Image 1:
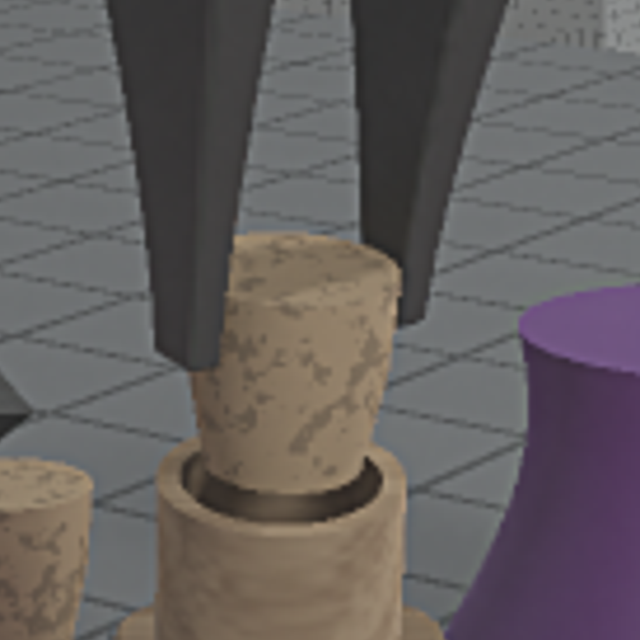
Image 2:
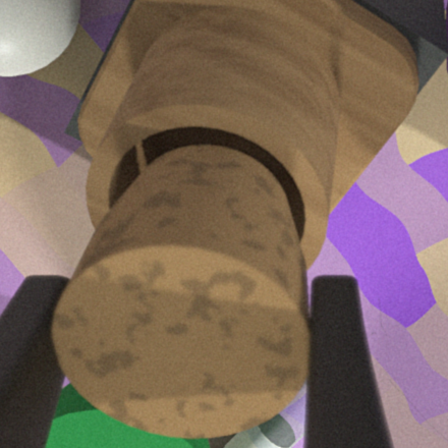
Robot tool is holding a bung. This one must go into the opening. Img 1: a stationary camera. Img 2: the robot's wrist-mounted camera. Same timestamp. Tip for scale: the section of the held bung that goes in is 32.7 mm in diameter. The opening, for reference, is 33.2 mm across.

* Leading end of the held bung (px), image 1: (282, 461)
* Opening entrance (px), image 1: (281, 477)
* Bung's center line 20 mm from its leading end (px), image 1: (288, 346)
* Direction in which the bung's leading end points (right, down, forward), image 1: [-0.03, 0.94, 0.34]
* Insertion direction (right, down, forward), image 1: [0.00, 0.92, 0.40]
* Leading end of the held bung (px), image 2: (210, 214)
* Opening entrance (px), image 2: (207, 213)
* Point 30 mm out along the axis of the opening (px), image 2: (170, 336)
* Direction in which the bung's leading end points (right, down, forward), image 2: [0.00, -0.60, 0.80]
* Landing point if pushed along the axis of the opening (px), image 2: (212, 207)
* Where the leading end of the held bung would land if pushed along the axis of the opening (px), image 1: (282, 473)
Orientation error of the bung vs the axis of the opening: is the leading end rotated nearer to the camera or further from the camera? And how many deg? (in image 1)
3.7° nearer
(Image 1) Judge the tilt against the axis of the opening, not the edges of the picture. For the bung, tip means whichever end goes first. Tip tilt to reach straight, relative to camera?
3.7° away from the camera.
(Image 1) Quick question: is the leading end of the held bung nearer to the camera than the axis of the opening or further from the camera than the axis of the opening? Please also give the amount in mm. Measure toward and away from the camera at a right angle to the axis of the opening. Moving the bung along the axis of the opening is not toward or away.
1.6 mm further
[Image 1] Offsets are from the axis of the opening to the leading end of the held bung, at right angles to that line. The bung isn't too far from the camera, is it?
Yes, it is.
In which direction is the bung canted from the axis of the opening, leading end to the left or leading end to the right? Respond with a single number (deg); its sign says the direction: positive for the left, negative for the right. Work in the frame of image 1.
1.5
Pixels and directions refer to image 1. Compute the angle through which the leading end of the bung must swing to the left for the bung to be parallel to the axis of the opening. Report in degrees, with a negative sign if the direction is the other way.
-1.5
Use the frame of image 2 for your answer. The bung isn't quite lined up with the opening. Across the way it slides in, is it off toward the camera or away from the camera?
toward
